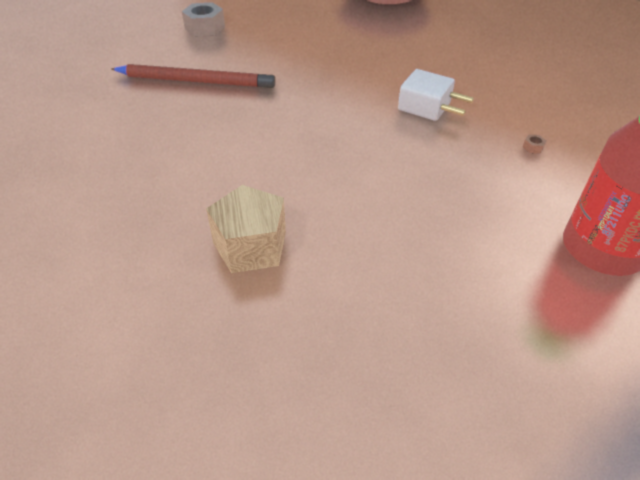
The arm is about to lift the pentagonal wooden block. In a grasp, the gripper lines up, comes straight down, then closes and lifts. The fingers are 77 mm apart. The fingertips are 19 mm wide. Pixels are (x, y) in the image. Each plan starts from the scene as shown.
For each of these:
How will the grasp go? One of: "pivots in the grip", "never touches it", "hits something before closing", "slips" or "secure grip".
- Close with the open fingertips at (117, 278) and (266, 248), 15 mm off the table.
hits something before closing
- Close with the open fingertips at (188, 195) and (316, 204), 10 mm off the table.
slips
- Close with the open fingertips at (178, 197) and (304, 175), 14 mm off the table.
never touches it
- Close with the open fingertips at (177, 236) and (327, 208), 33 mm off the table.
never touches it
